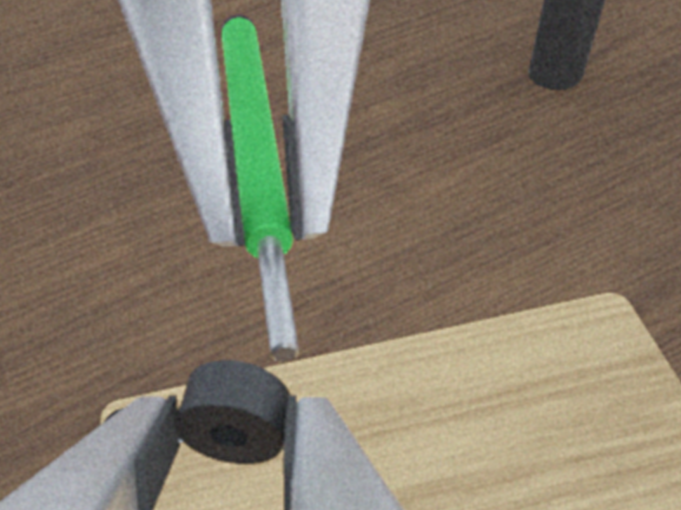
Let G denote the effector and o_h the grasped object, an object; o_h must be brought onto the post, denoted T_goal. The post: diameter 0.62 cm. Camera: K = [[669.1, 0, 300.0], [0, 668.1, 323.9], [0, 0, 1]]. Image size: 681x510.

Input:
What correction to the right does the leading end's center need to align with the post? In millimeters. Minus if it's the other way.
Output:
10
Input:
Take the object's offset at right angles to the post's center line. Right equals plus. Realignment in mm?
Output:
10 mm
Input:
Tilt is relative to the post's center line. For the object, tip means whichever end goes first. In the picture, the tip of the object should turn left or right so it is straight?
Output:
left
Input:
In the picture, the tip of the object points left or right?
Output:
right
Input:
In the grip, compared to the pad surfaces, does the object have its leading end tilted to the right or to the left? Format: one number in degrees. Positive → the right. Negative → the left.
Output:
8
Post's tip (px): (284, 354)
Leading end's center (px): (239, 391)
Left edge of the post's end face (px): (273, 355)
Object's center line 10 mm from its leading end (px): (229, 434)
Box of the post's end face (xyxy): [273, 346, 296, 361]
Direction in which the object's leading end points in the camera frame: [0.14, -0.75, 0.65]
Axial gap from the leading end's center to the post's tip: 8 mm
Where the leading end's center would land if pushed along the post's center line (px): (237, 360)
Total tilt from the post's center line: 16°
